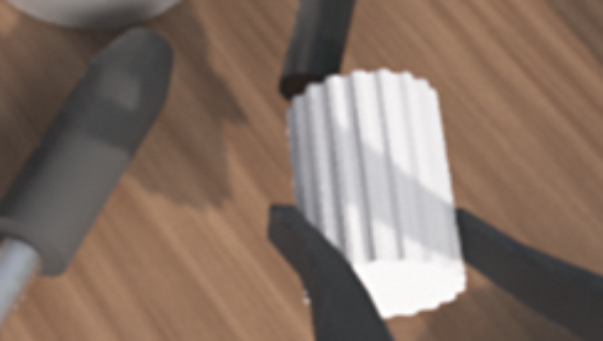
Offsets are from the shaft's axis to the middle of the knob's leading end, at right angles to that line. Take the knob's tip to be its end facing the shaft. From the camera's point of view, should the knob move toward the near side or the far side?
Toward the far side.
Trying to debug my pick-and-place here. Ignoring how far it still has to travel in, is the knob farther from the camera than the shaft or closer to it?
Closer
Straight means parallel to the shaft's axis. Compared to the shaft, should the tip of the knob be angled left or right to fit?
Right.
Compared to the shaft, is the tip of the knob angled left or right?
Left.
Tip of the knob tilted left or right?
Left
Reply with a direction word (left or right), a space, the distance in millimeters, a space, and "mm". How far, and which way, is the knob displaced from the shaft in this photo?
right 7 mm
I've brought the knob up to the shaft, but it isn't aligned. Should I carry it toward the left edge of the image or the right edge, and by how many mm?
The left edge, 7 mm
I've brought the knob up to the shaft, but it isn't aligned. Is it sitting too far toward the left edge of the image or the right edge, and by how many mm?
The right edge, 7 mm
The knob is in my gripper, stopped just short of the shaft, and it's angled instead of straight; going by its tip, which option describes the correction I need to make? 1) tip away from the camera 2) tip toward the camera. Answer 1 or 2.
1
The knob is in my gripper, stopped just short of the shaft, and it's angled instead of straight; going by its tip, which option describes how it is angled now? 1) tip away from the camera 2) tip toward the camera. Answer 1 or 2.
2
